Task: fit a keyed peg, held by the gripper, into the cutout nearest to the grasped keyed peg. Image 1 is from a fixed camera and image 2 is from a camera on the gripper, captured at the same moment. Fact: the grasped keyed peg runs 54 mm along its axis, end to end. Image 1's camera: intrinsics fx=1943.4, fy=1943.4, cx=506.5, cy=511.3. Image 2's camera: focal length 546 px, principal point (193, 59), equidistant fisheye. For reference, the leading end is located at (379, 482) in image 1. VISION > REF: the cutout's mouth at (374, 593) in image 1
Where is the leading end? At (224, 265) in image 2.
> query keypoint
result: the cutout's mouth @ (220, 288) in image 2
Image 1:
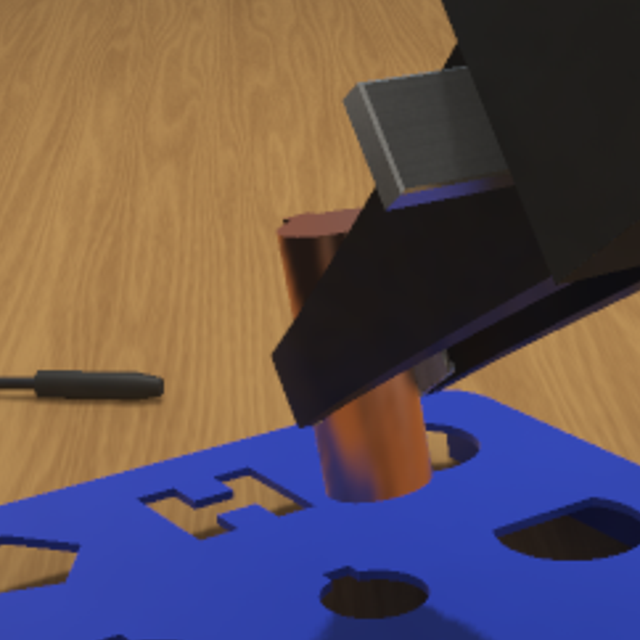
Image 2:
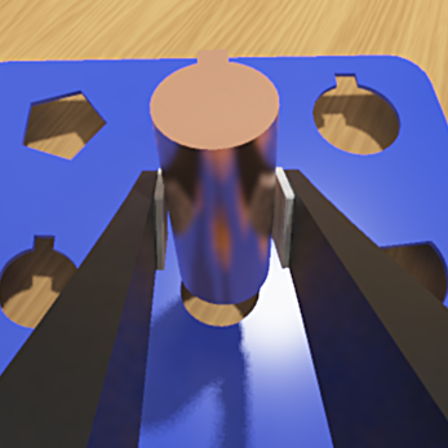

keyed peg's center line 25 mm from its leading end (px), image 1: (358, 365)
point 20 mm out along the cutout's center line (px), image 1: (370, 506)
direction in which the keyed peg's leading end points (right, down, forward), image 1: [0.14, 0.92, 0.35]
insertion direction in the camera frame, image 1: [0.01, 0.91, 0.41]
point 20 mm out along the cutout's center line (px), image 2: (223, 260)
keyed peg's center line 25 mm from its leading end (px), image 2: (220, 204)
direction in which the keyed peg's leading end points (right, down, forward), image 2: [0.07, 0.79, 0.61]
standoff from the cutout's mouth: 26.8 mm
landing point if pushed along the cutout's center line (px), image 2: (220, 301)
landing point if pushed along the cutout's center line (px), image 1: (384, 601)
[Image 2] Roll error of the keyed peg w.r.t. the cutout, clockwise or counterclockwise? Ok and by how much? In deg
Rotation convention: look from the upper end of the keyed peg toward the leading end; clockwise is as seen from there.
1.4 deg clockwise
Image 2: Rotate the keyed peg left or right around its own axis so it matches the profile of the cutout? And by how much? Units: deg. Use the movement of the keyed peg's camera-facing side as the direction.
1.4 deg right
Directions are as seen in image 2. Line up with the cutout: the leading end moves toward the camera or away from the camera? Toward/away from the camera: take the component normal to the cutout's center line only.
away
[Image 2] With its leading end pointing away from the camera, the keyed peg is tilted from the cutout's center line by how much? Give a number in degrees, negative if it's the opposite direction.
-6.3
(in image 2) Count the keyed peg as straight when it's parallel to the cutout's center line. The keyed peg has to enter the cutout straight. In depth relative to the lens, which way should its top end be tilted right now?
Toward the lens
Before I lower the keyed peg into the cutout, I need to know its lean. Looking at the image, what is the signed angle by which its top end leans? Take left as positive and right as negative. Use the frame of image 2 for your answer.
5.1°
